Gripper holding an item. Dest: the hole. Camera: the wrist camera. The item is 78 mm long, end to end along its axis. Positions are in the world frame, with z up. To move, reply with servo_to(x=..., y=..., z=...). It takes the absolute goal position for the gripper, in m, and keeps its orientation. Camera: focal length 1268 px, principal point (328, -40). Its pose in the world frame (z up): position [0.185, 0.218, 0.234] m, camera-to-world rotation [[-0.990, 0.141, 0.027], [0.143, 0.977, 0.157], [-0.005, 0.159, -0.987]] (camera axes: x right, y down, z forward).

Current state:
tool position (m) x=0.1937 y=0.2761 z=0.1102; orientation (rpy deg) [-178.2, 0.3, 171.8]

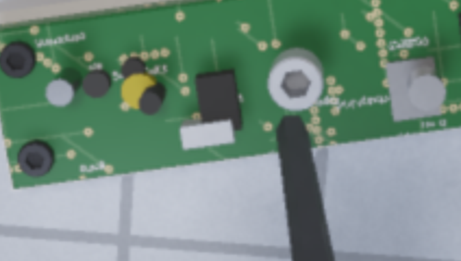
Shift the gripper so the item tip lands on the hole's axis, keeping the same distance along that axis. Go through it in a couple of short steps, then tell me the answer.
Now at x=0.1937 y=0.2761 z=0.1102
Move by x=-0.0001 y=-0.0010 z=0.0000
x: 0.1937 - 0.0001 = 0.1936
y: 0.2761 - 0.0010 = 0.2751
z: 0.1102 + 0.0000 = 0.1102
Answer: servo_to(x=0.1936, y=0.2751, z=0.1102)
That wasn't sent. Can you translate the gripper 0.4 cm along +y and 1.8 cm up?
servo_to(x=0.1937, y=0.2801, z=0.1282)
